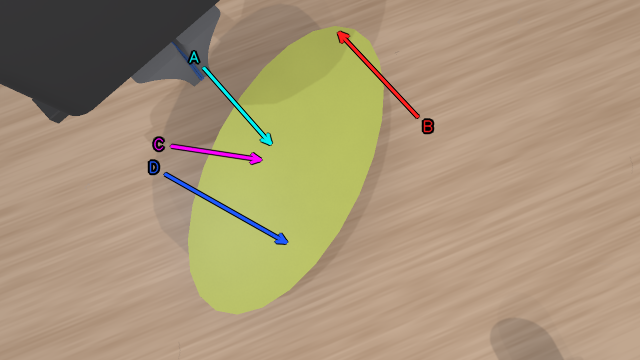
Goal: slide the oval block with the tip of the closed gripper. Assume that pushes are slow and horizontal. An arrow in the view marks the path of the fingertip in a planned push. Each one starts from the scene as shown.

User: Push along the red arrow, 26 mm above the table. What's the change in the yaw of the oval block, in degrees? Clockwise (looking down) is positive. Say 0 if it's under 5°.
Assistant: -16

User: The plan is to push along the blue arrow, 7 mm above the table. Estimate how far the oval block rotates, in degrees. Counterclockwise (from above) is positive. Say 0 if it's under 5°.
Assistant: 41
